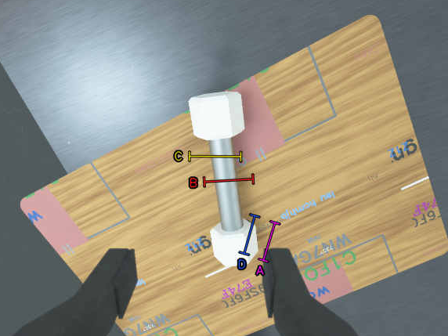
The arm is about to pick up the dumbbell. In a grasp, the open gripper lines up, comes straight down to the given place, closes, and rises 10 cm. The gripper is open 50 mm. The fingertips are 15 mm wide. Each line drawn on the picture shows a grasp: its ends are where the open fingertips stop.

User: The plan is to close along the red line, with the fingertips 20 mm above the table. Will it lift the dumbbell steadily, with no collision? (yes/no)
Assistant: yes
